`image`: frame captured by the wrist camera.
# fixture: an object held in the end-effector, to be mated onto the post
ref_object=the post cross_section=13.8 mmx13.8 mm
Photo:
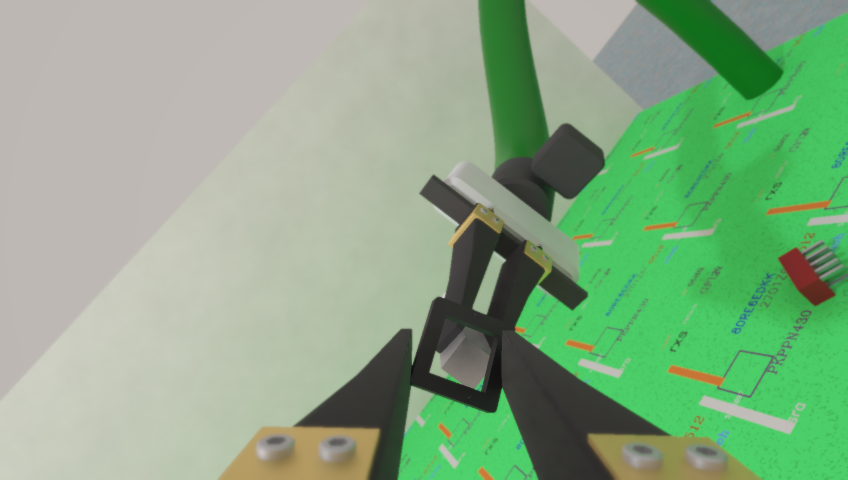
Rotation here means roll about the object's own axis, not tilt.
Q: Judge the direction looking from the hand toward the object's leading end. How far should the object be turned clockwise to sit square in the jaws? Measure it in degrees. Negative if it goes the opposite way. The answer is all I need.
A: -16

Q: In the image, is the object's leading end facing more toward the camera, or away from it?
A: away
